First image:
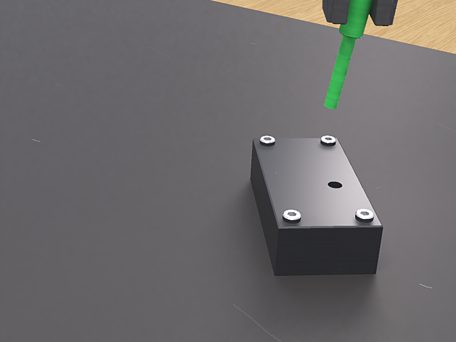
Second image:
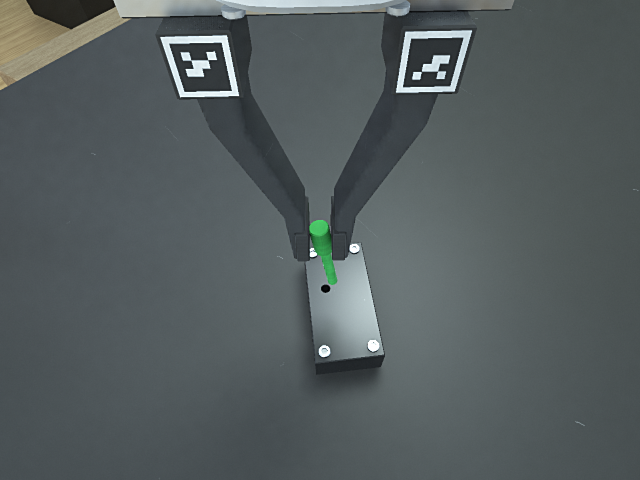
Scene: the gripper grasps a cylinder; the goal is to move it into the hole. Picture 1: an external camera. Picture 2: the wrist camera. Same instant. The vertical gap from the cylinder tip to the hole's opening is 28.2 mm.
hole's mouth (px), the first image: [335, 184]
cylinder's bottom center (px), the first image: [330, 106]
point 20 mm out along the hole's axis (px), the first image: [340, 137]
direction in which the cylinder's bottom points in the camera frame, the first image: [-0.19, 0.86, 0.47]
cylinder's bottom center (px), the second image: [332, 280]
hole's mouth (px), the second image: [325, 288]
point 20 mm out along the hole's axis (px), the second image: [325, 271]
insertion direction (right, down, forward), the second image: [0.01, 0.57, 0.82]
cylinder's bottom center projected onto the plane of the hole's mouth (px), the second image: [332, 304]
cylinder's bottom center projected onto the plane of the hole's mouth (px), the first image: [323, 172]
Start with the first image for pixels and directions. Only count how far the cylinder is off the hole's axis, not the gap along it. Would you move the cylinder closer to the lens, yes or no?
Yes
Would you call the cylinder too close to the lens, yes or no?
No
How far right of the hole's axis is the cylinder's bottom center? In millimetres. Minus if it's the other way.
-5.1
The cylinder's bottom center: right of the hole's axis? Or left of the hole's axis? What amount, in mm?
left, 5.1 mm
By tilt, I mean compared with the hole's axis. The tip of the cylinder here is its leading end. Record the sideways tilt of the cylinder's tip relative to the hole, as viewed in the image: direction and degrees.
Left, 8.5°
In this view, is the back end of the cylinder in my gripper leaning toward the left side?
No
